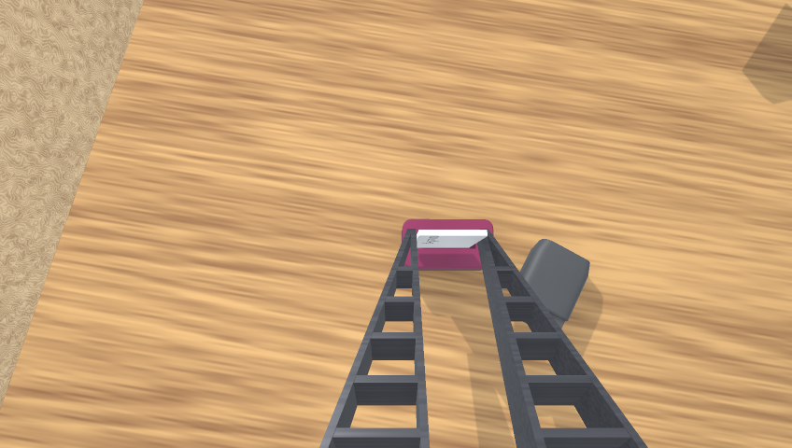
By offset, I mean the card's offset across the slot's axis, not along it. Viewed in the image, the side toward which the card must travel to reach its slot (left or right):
Right

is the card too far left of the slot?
yes

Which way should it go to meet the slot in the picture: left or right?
Right
